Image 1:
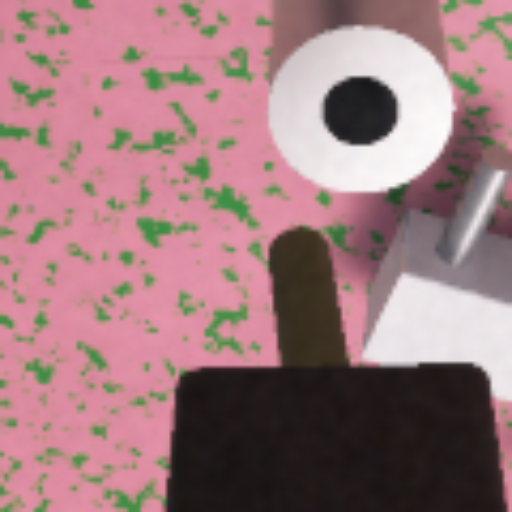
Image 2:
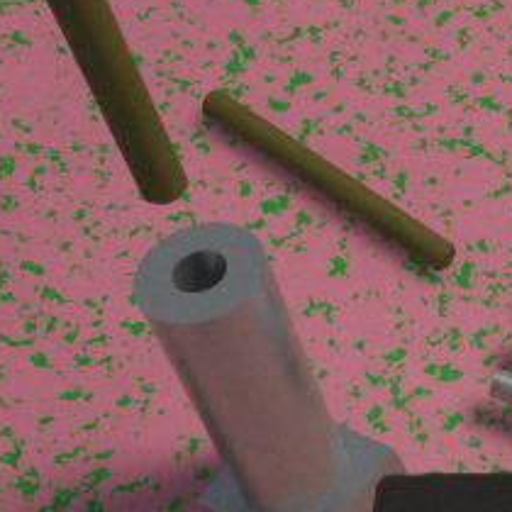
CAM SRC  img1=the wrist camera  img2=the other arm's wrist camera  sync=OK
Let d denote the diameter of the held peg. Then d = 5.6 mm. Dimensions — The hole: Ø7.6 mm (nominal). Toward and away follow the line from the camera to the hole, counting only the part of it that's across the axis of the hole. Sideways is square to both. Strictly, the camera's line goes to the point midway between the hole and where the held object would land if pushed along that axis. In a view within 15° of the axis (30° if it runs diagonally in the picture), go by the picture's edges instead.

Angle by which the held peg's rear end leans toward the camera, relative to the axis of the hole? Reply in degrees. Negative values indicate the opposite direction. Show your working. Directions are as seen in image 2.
If it were straight, the held peg would be seen about 50° from end-on
It's seen about 55° from end-on
Its rear end leans 55 - 50 = 5° away from the camera, so its tip points toward the camera
Answer: -5
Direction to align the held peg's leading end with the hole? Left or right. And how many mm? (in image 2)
Left, 0.6 mm
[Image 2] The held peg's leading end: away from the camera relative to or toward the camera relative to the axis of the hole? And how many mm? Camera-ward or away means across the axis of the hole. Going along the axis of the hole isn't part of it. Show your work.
Image 2: tip at [167, 192], hole at [199, 271]
Image 1: tip at [298, 251], hole at [360, 111]
Let g be the gap along the axis, d the offset away from image 2's camera, and s the offset to the right in image 2
s ≈ 0.6 mm
In image 2 it looks 9.8 mm out along the axis: 0.73 g + 0.68 d = 9.8
In image 1 it looks -6.2 mm across the axis (right is positive): 0.89 d + 0.45 s = -6.2
Solving: g = 20.2 mm, d = -7.3 mm
Answer: Toward, 7.3 mm
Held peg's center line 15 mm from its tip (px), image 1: [310, 334]
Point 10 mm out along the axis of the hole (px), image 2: [174, 218]
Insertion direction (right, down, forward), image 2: [0.12, 0.59, 0.80]
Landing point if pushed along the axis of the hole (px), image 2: [219, 304]
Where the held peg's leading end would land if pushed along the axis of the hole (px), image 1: [299, 148]
